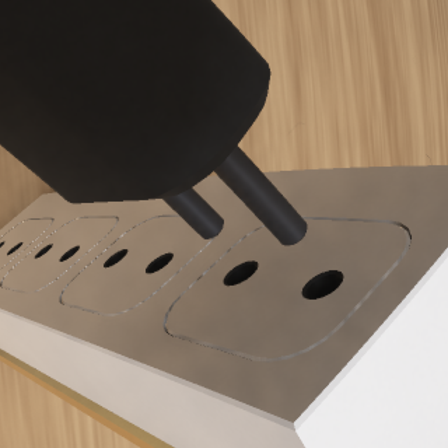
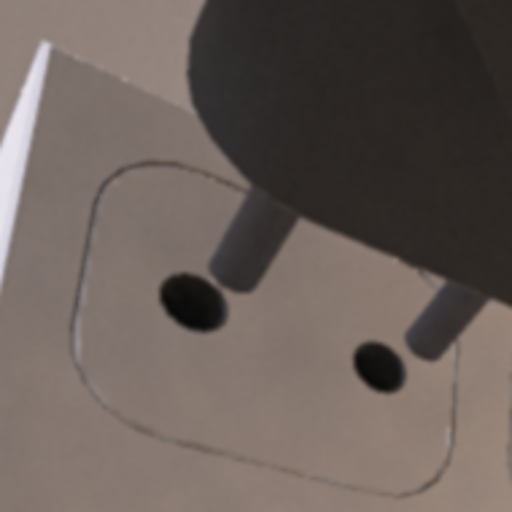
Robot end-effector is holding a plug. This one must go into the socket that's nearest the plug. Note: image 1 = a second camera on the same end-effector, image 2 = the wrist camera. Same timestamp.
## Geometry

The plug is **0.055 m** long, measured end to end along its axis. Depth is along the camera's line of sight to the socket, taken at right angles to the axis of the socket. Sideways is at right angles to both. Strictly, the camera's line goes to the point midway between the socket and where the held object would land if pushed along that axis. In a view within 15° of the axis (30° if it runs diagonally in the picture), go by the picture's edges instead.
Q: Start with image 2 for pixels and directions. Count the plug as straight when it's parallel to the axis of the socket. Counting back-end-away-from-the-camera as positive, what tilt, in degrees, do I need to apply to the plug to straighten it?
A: -11 degrees

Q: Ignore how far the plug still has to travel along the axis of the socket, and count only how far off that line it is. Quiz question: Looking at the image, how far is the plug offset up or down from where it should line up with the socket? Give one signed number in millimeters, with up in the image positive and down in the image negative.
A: -1 mm

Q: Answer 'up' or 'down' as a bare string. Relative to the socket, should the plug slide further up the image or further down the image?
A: up

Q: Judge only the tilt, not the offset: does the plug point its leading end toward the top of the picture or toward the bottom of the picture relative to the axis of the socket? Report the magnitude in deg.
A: Down, 7°

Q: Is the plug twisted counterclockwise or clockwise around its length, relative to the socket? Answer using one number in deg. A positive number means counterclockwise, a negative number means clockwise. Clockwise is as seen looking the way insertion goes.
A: 0
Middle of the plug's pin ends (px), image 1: (252, 232)
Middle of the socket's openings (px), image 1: (278, 278)
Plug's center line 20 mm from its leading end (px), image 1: (158, 136)
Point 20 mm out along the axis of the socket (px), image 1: (209, 164)
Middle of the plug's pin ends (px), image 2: (332, 315)
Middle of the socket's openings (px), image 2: (293, 337)
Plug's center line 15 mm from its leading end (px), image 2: (402, 217)
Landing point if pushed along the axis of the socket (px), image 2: (300, 345)
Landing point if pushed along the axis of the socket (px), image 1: (277, 275)

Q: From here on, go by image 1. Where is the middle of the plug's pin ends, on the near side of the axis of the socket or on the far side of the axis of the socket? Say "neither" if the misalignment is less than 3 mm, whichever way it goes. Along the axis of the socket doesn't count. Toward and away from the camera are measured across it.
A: neither

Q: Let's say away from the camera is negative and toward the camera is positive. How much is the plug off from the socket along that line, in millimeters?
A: -1 mm

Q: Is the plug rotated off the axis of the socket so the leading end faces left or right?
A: Right

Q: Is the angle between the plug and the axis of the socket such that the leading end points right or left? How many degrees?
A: Right, 11°
